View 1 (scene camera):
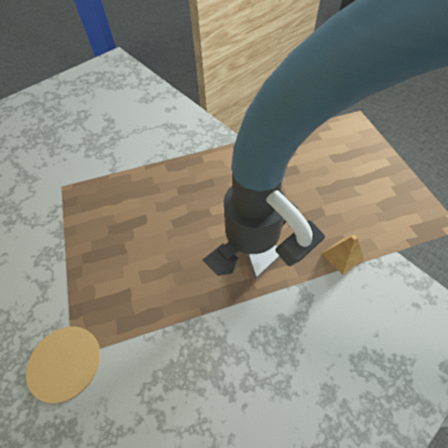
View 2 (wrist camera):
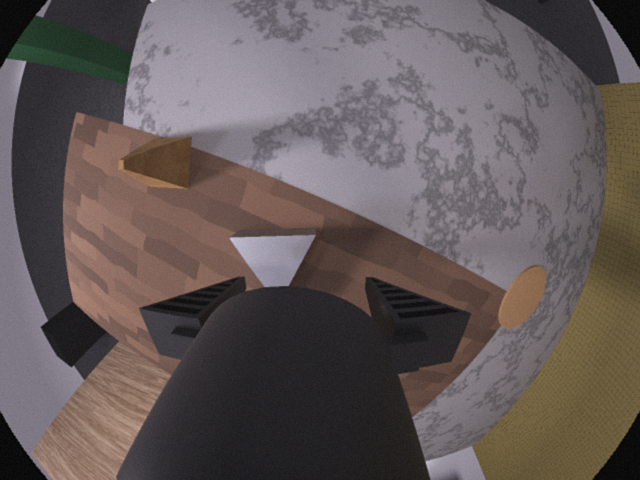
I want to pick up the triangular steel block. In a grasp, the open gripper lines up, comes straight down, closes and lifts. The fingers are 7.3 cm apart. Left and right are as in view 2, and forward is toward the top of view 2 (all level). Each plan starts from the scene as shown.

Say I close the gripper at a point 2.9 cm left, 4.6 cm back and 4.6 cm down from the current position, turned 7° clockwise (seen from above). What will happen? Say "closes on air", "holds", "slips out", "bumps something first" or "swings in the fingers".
closes on air

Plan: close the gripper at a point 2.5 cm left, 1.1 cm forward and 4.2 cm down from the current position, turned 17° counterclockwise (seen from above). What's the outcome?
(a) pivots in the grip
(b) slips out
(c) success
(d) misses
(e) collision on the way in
c

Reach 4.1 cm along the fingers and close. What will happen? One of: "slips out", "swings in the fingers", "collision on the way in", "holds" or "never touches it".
collision on the way in
